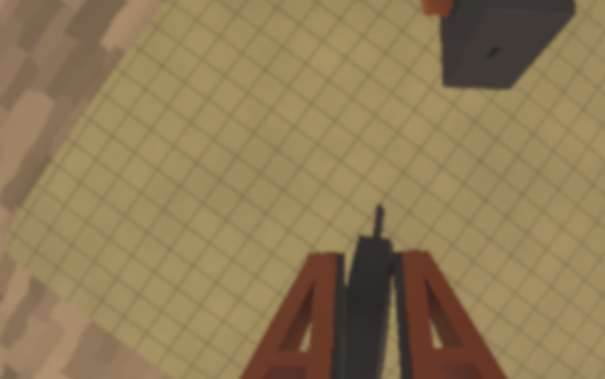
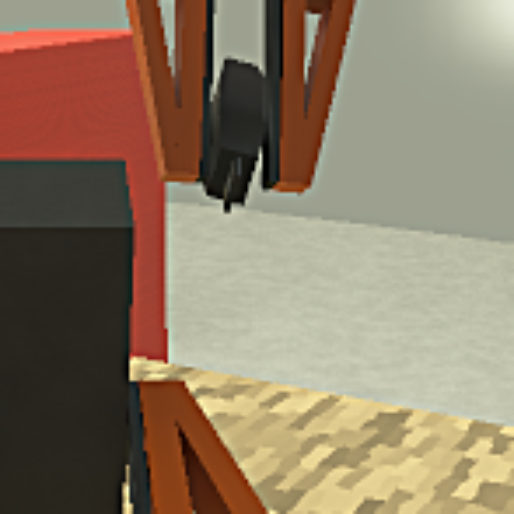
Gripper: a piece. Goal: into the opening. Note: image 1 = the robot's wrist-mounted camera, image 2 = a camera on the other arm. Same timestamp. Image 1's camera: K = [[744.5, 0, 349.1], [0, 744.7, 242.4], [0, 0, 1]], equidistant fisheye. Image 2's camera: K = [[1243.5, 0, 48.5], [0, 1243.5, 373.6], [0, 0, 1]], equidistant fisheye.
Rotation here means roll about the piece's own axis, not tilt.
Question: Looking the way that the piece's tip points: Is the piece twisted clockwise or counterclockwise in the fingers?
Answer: Counterclockwise
